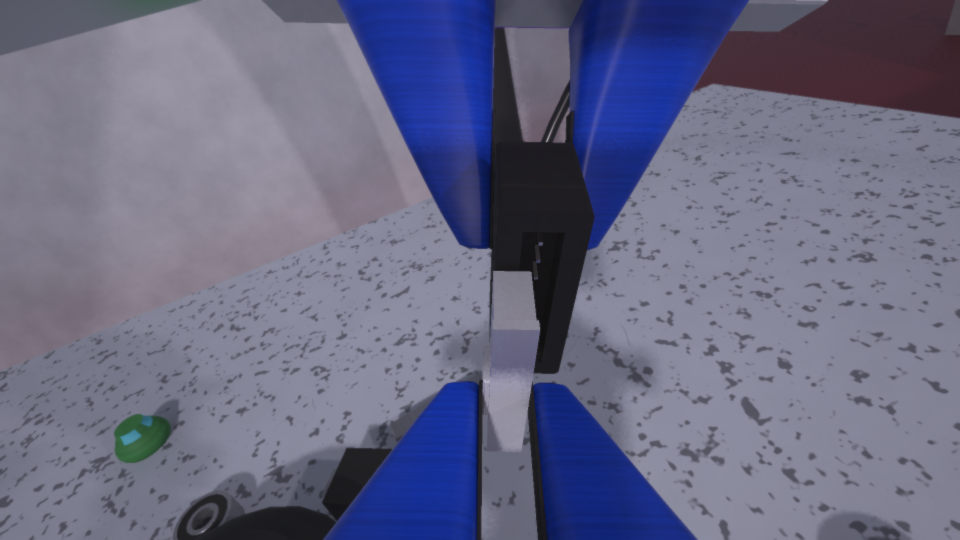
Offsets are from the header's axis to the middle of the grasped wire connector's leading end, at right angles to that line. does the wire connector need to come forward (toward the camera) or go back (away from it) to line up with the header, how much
forward, 7.0 mm
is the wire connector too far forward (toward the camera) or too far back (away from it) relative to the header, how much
too far back, 7.0 mm
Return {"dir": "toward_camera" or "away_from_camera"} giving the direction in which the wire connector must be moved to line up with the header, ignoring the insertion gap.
{"dir": "toward_camera"}
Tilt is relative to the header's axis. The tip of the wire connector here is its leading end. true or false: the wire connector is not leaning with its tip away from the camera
false
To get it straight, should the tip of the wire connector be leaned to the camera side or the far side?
Lean it 2.0° to the camera side.
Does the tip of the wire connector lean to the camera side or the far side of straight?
It leans to the far side, by 2.0°.
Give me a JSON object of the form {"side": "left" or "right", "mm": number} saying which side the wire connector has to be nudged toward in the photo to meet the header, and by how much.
{"side": "right", "mm": 5.7}
